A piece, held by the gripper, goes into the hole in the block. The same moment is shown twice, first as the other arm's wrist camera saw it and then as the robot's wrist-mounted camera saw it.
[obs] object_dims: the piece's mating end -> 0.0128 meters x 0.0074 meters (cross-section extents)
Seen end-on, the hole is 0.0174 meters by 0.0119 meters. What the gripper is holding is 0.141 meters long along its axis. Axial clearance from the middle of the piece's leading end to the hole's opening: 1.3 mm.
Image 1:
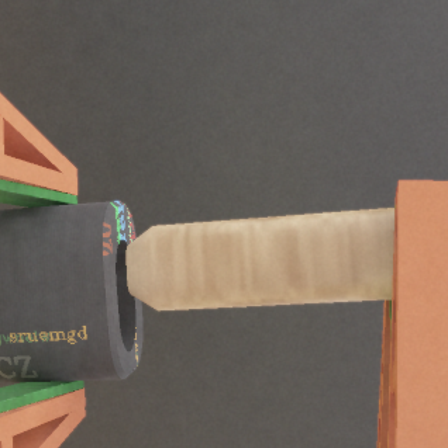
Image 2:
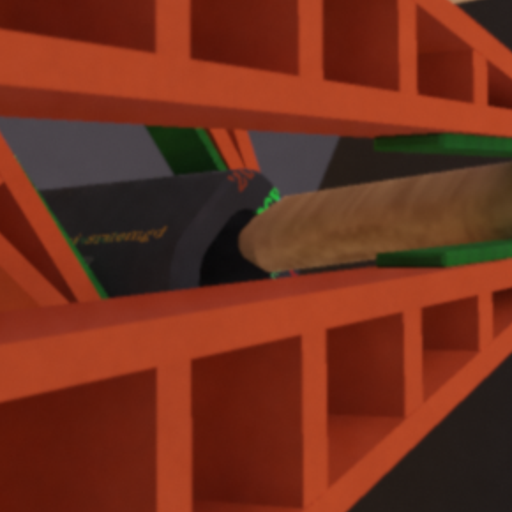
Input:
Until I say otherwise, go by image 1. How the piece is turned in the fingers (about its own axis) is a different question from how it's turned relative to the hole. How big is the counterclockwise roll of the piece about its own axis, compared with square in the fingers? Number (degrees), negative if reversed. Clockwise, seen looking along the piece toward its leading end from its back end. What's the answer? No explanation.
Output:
30

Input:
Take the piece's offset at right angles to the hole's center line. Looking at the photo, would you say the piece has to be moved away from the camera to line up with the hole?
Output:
Yes

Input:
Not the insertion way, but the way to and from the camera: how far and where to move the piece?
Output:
2.0 mm farther from the camera

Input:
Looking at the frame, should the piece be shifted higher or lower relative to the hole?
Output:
Lower

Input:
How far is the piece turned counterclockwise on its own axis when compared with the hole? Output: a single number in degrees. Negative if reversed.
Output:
-8

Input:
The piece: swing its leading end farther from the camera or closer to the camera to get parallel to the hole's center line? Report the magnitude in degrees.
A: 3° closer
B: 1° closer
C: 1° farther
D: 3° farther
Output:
A
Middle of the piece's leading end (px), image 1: (130, 269)
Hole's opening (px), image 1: (126, 295)
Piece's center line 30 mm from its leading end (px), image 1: (333, 257)
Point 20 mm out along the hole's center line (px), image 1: (257, 288)
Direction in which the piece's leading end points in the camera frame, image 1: [-0.96, 0.07, 0.28]
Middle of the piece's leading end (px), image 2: (255, 236)
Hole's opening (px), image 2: (238, 265)
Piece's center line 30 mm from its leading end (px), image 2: (453, 208)
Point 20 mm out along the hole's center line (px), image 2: (371, 255)
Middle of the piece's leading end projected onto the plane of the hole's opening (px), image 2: (247, 237)
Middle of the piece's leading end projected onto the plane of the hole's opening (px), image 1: (122, 270)

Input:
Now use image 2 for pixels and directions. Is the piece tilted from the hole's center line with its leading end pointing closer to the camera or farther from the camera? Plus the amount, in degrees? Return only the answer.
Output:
Farther, 1°
